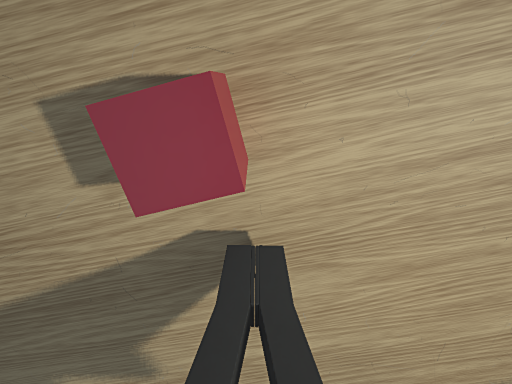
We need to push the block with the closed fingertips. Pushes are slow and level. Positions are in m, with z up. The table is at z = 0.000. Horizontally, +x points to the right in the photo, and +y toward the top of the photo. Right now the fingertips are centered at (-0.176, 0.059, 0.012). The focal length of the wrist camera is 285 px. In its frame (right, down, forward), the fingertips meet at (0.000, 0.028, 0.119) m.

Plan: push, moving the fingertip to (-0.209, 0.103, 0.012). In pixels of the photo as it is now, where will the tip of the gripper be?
(163, 156)

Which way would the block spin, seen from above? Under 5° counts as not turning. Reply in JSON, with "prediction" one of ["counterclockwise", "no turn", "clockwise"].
{"prediction": "clockwise"}

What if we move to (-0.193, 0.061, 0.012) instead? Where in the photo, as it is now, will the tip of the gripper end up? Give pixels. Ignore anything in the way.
(212, 254)

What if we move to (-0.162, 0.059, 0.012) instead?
(287, 259)

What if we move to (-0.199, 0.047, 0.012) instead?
(202, 281)

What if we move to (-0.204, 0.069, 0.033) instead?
(172, 269)
